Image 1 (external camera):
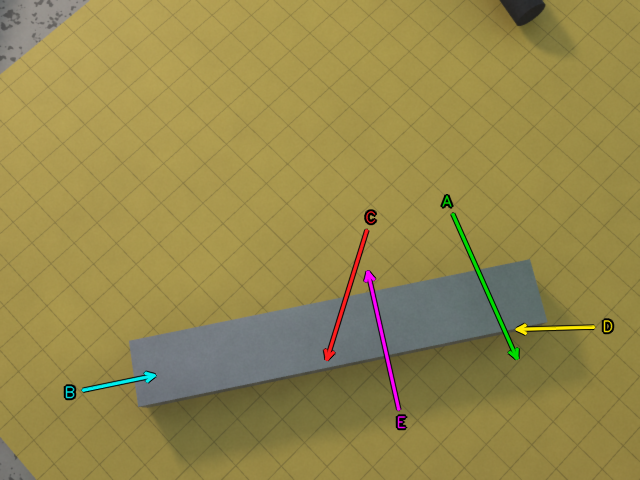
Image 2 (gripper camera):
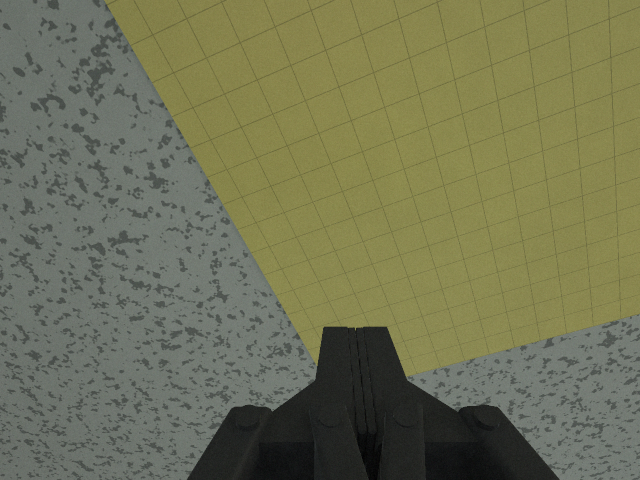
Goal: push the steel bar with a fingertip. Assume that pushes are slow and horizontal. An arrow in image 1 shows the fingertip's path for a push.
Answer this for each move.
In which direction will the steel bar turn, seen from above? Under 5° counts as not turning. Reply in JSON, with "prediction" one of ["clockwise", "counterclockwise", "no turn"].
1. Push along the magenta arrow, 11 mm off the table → {"prediction": "counterclockwise"}
